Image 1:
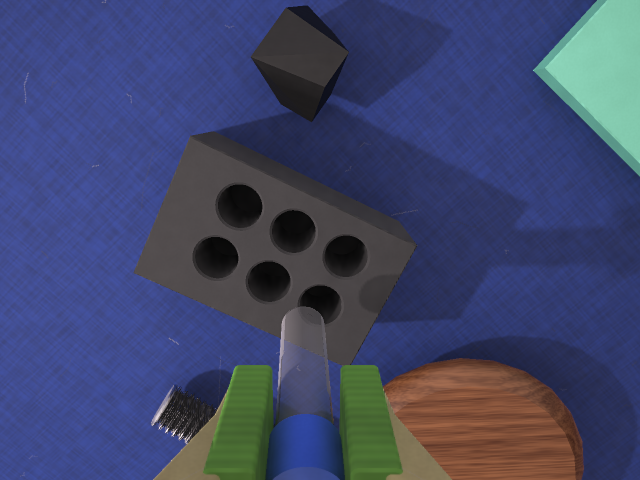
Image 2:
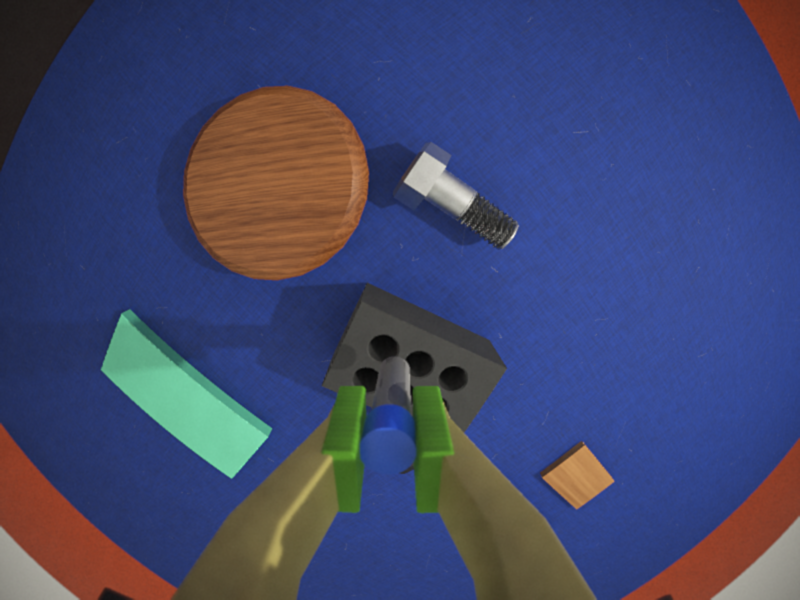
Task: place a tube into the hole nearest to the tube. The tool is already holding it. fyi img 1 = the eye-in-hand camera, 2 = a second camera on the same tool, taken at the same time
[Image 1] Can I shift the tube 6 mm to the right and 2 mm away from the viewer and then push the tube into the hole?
Not yet. Swing the tube's rear end 6° toward the viewer, pivoting on its tip. Then make that move, and push it straight in.
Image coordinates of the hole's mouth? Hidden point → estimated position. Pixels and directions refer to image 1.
[320, 306]
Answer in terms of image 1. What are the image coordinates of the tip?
[303, 323]
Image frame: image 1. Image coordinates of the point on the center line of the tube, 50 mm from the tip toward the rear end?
[304, 434]
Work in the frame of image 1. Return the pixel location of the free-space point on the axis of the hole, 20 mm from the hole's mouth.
[321, 329]
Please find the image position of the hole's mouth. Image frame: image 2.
[383, 349]
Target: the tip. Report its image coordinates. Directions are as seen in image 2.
[394, 369]
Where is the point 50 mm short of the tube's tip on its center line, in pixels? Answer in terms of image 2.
[390, 422]
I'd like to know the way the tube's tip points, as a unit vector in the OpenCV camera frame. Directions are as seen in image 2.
[0.03, -0.17, 0.98]
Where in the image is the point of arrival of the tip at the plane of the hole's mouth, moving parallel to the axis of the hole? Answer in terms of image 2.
[394, 352]
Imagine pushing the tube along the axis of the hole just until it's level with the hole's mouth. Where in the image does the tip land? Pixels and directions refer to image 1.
[304, 301]
